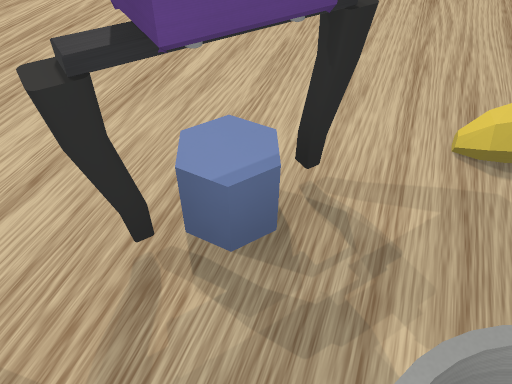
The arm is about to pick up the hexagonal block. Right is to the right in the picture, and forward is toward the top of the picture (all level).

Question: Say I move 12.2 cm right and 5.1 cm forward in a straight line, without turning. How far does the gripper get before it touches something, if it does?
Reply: About 1.5 cm
